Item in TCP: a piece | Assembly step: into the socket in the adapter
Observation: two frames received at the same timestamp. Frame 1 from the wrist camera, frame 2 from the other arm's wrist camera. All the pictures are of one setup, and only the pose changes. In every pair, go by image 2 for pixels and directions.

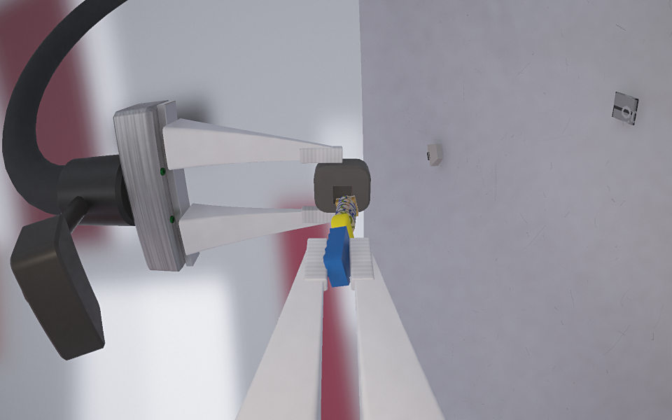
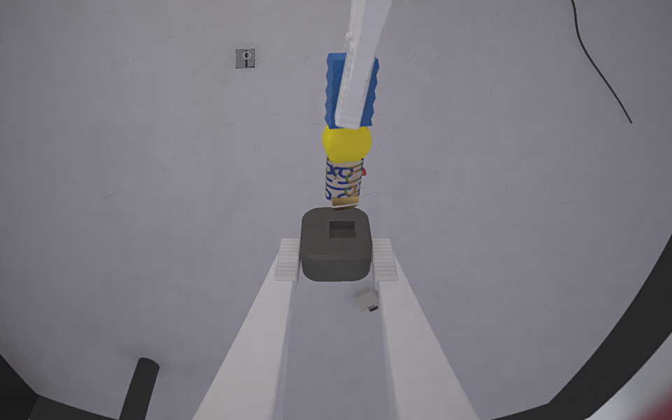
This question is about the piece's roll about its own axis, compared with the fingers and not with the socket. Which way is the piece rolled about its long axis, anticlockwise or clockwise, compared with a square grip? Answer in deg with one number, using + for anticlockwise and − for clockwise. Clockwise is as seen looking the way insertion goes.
+13
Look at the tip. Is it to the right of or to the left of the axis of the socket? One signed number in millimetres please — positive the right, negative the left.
-0.5
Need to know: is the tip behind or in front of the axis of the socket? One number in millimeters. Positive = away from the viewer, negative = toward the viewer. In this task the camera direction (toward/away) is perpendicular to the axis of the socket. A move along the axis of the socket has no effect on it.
+2.9
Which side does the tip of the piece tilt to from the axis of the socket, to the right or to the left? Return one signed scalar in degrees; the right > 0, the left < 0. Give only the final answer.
-3
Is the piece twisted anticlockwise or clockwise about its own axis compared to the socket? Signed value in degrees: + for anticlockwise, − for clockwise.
+13
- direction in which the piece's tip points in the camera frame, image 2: [-0.05, 0.72, 0.70]

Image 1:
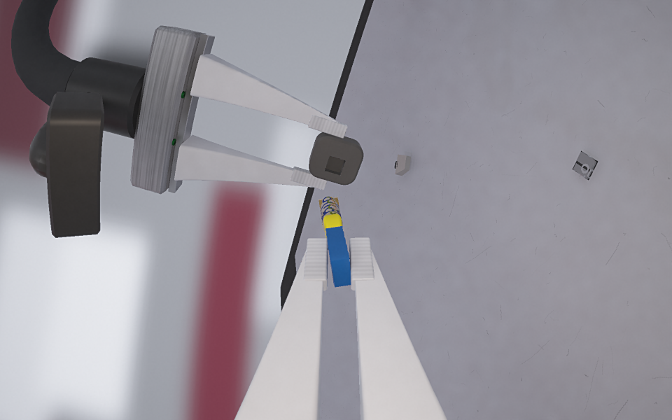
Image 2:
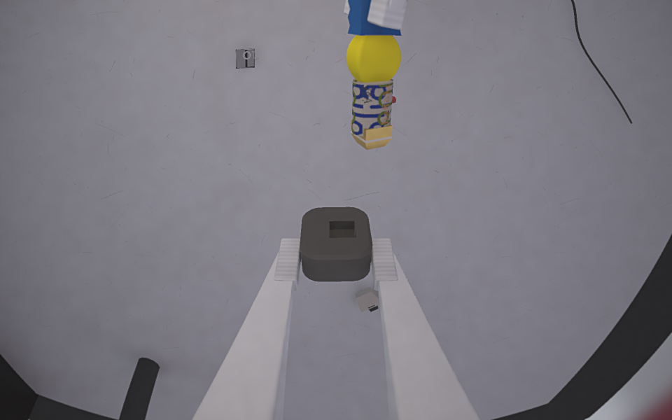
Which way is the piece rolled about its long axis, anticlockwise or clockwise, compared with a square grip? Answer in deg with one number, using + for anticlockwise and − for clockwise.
+5
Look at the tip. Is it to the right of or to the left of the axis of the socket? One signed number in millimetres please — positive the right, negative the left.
+10.1
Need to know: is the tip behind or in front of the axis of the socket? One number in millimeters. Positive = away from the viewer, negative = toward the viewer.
-1.9
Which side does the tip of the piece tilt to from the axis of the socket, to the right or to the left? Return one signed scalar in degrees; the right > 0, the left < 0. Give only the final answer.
0
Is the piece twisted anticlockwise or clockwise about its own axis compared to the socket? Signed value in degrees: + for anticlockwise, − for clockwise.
+25
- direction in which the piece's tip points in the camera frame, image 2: [0.00, 0.82, 0.57]

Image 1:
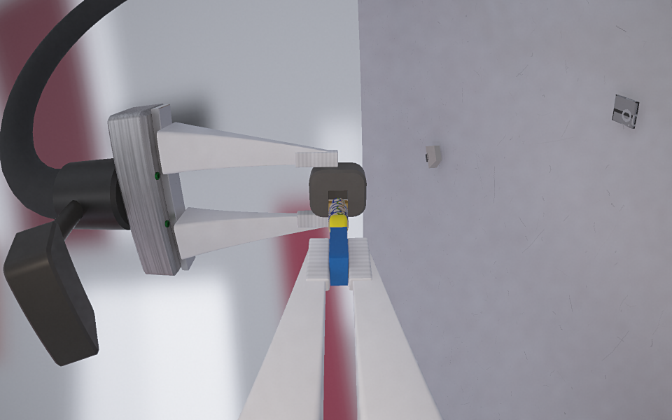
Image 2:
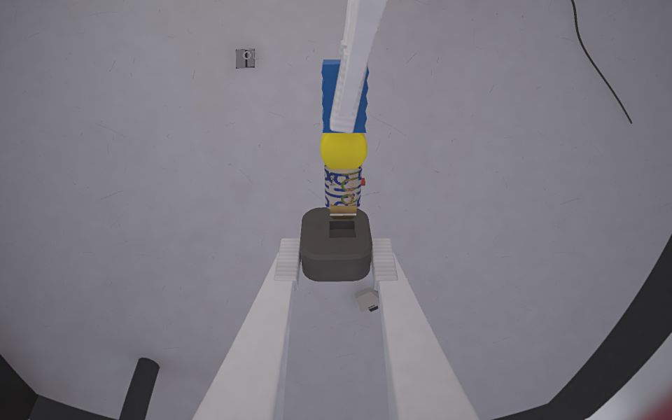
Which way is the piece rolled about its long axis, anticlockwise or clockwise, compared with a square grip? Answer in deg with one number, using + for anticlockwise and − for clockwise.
0
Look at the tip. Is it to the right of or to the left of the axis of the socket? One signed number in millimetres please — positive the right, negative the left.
0.0
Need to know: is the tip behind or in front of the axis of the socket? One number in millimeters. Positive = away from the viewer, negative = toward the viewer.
0.0
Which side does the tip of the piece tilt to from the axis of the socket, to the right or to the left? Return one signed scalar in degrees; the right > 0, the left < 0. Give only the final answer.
0
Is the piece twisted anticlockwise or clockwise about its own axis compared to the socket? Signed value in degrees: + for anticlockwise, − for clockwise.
0
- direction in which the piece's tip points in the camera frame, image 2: [0.00, 0.79, 0.62]

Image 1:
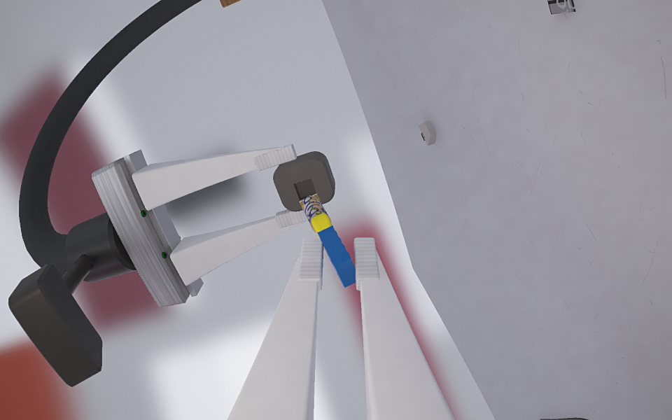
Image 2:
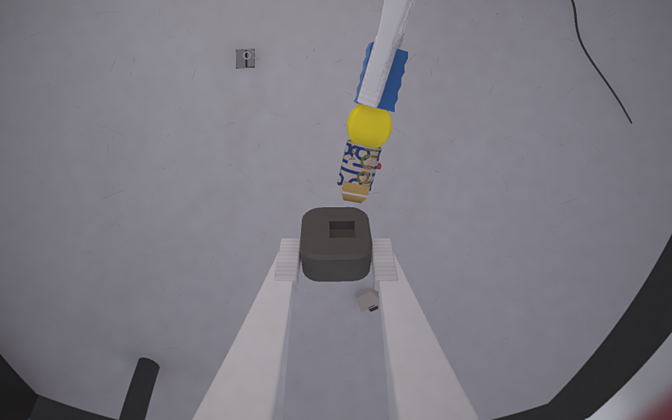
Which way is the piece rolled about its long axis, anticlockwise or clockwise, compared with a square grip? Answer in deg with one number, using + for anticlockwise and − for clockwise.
+18
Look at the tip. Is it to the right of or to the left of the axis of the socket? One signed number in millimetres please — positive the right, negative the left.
+3.5
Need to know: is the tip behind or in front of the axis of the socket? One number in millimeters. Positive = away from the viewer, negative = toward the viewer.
+3.3
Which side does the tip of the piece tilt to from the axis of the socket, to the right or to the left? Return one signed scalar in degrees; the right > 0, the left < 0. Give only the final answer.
-12
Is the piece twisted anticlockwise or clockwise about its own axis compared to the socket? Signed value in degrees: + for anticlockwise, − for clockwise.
+2
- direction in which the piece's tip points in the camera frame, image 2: [-0.22, 0.91, 0.36]
